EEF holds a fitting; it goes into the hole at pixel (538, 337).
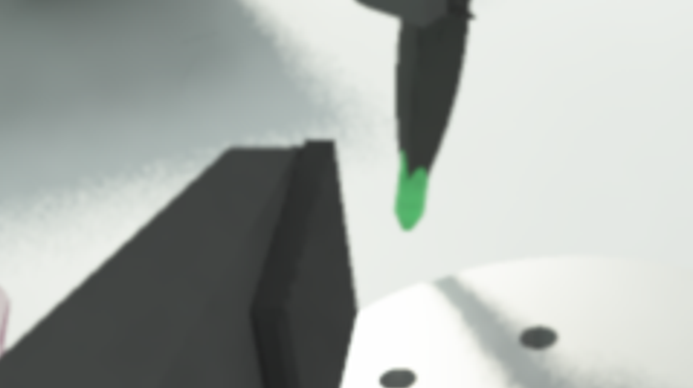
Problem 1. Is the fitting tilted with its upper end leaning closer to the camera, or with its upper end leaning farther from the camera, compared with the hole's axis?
Farther

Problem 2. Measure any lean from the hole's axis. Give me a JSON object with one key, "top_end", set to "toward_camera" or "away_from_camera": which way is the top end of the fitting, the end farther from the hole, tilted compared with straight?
{"top_end": "away_from_camera"}

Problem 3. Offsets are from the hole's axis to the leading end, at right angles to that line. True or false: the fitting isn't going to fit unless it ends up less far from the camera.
True

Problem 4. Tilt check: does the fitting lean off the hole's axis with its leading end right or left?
Left

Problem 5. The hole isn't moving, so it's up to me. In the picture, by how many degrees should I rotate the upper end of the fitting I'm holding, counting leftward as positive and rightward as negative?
11.6°

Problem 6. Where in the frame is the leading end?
[406, 229]

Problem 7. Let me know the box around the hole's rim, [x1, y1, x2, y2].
[518, 325, 558, 349]

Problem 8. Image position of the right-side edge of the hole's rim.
[558, 335]

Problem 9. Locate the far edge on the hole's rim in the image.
[537, 325]

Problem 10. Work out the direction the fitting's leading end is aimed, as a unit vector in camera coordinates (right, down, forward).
[-0.18, 0.91, 0.37]

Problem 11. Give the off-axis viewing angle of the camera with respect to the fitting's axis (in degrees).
65.8

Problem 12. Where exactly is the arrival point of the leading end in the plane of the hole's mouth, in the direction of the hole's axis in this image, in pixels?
[407, 238]
